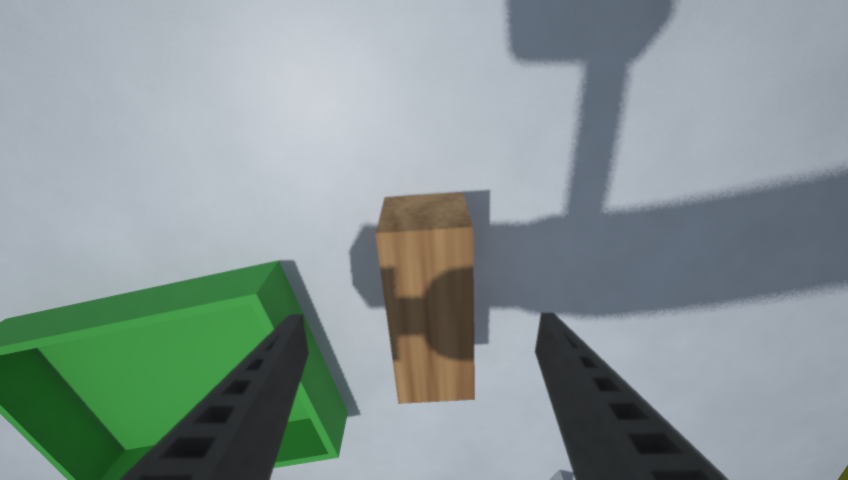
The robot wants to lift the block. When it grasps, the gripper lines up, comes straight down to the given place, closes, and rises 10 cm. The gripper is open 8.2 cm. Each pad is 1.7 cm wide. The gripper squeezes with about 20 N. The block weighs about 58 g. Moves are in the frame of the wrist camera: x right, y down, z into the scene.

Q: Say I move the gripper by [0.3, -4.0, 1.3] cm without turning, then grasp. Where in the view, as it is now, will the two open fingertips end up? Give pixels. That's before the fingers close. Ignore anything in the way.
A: [322, 222] and [533, 221]

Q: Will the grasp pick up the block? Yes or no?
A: Yes
